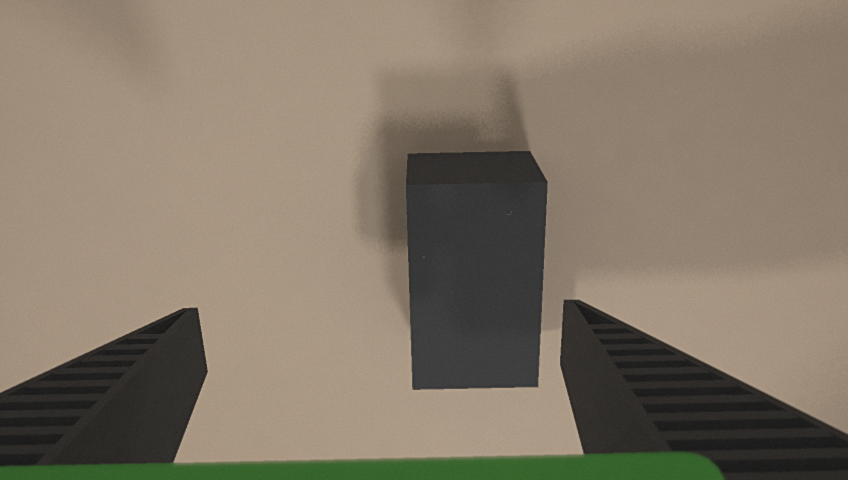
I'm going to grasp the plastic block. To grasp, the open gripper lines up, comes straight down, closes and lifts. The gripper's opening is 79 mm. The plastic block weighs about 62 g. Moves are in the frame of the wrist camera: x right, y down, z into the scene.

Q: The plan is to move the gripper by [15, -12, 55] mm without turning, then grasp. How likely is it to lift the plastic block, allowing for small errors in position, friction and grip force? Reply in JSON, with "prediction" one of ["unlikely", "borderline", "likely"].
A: {"prediction": "likely"}

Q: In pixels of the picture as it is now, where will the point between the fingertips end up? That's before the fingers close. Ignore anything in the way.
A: [442, 271]

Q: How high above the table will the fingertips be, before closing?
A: 12 mm
